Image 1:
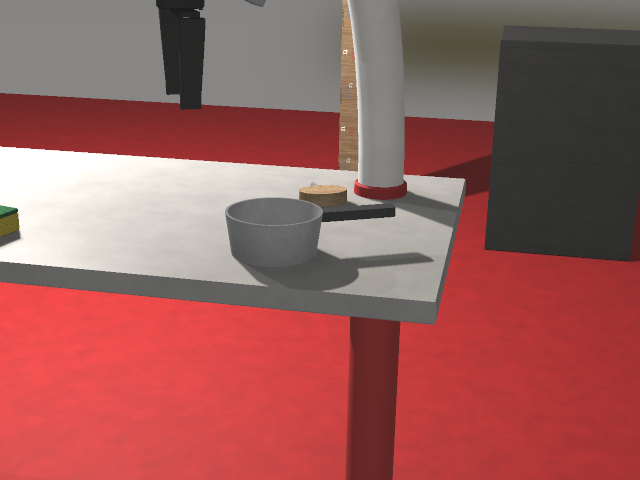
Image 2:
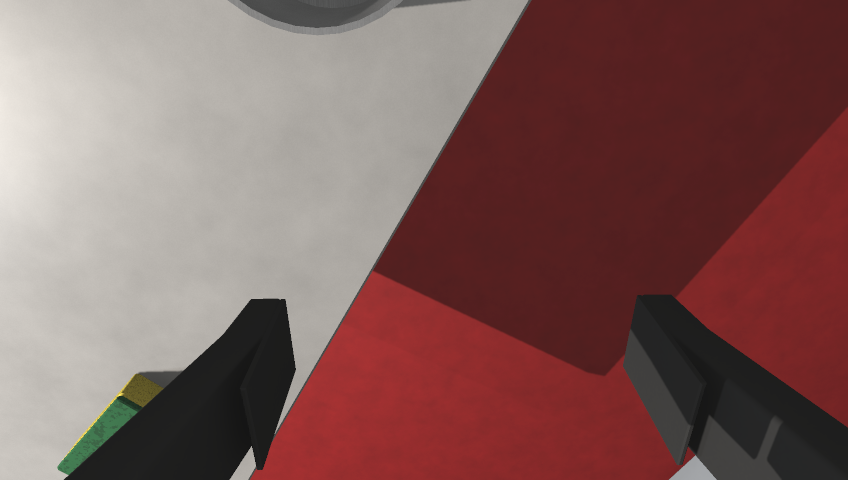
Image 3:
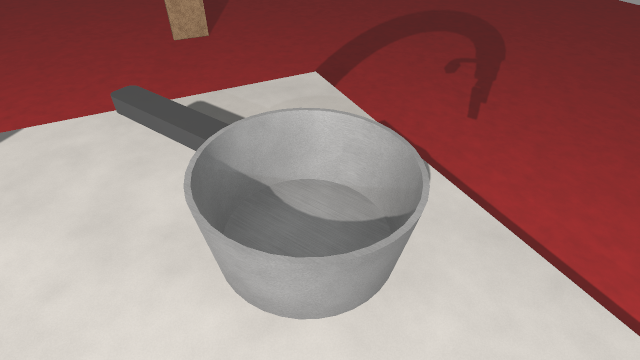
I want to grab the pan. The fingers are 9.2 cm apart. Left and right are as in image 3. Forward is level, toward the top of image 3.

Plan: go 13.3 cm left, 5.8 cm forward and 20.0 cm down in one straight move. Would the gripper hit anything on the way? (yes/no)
no
